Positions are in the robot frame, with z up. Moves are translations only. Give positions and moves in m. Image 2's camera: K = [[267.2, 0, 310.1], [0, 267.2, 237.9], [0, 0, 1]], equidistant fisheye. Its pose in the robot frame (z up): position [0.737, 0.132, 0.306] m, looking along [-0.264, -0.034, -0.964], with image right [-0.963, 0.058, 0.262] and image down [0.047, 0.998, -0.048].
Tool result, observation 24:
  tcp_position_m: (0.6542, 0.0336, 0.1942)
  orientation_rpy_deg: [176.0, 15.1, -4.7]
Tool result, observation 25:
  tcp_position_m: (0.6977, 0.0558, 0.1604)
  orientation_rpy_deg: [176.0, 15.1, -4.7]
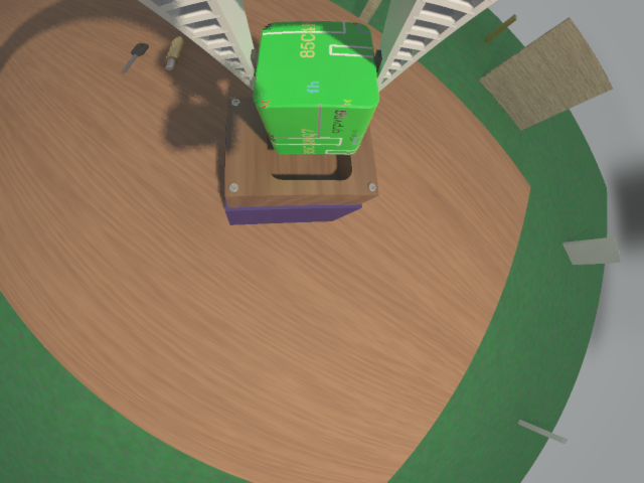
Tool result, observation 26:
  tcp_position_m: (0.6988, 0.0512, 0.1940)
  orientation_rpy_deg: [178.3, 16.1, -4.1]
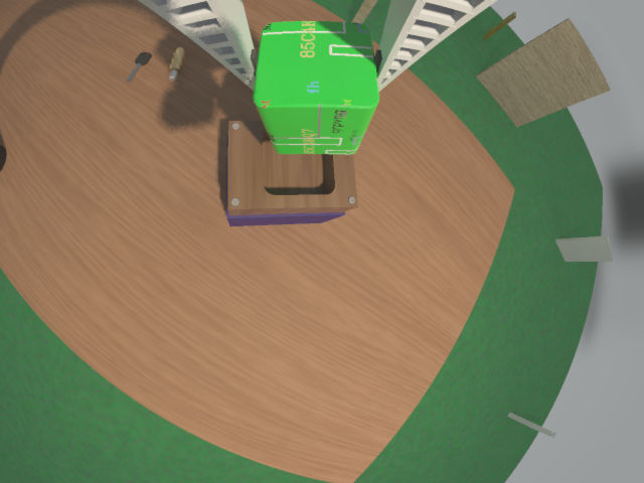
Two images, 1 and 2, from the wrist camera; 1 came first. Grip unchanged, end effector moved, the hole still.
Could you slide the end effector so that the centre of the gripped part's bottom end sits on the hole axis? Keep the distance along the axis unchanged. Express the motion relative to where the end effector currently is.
(-0.0003, 0.0118, 0.0000)
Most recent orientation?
[178.3, 16.1, -4.1]
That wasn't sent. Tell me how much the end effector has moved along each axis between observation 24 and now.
(0.0446, 0.0176, -0.0002)
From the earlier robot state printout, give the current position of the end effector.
(0.6988, 0.0512, 0.1940)
